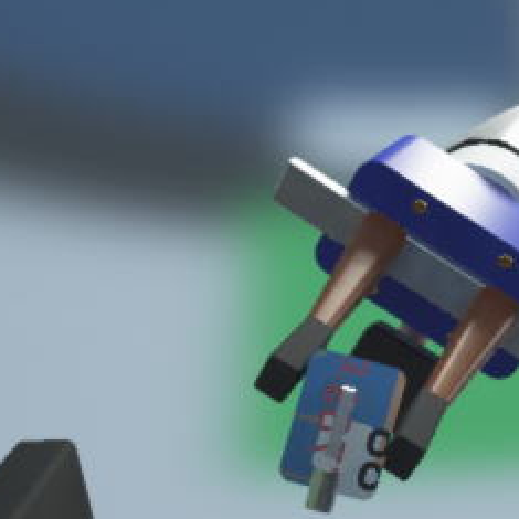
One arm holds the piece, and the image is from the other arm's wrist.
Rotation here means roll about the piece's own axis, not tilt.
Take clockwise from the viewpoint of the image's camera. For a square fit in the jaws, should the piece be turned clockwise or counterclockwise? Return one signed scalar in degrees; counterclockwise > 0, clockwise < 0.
-17.3
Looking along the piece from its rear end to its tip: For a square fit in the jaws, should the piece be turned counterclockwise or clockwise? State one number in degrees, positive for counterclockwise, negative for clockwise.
17.3
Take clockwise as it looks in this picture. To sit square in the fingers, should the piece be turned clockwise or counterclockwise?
clockwise
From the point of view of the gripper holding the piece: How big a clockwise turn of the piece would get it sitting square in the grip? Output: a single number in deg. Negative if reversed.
-17.3
